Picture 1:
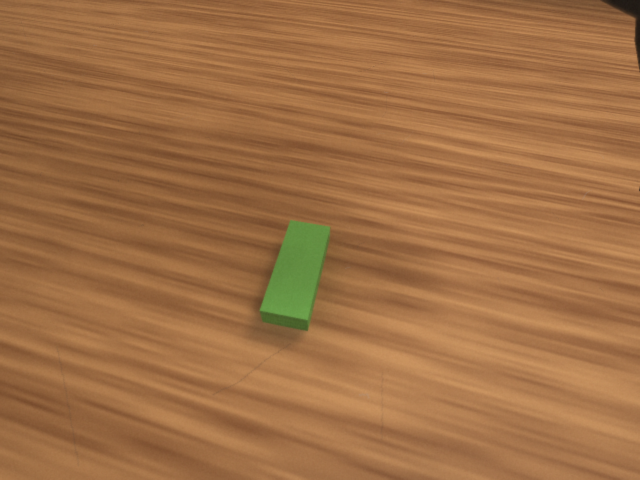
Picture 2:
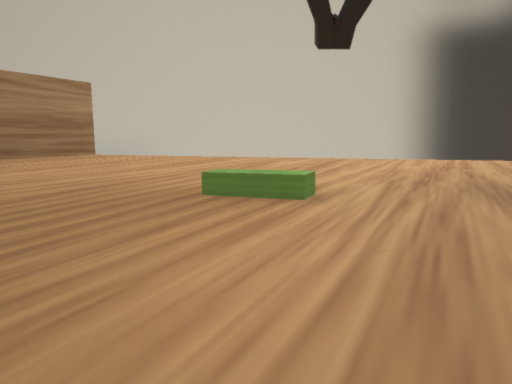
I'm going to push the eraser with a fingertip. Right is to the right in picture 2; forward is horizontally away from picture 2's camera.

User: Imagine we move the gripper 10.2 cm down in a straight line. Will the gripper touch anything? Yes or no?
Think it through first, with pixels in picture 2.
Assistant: Path of the gripper's tip: (332, 46) to (329, 184)
Height above the table: 9.5 cm to -0.7 cm
After 9.3 cm, a finger hits the table at (328, 177).
Answer: Yes
